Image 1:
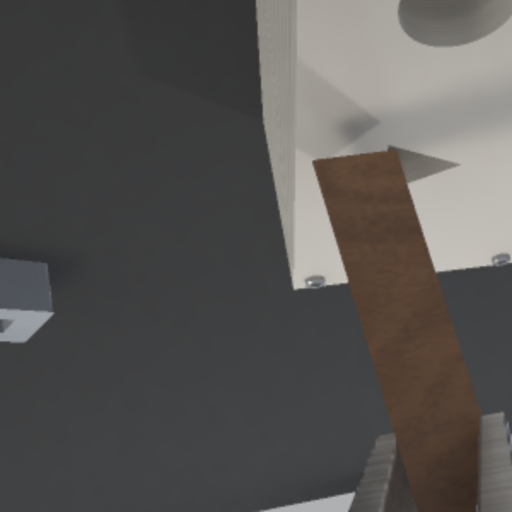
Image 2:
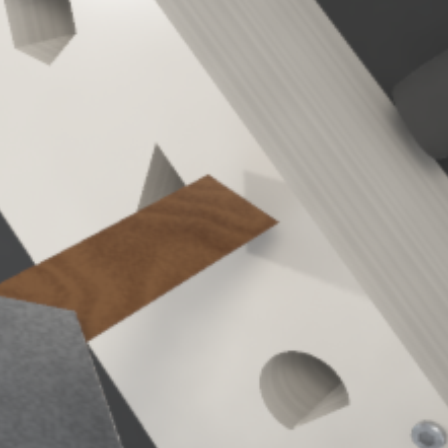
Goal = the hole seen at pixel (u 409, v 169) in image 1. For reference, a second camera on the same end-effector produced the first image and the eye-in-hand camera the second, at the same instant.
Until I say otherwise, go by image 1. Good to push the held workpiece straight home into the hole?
Not yet. Swing the held workpiece's tail end 6 deg left, pivoting on its tip. Roll it 24 deg clockwise, as seen from its tail end. Shift the held workpiece 11 mm right and 14 mm away from the camera. Then guide it straight in.
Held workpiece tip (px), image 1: (349, 166)
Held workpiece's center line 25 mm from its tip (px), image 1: (391, 299)
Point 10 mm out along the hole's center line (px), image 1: (419, 216)
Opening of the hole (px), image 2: (166, 198)
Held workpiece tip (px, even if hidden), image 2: (236, 216)
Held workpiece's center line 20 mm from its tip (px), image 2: (162, 259)
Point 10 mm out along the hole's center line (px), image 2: (134, 213)
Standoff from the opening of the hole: 4 mm
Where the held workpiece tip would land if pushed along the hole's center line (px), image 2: (249, 209)
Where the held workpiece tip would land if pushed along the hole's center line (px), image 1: (345, 143)
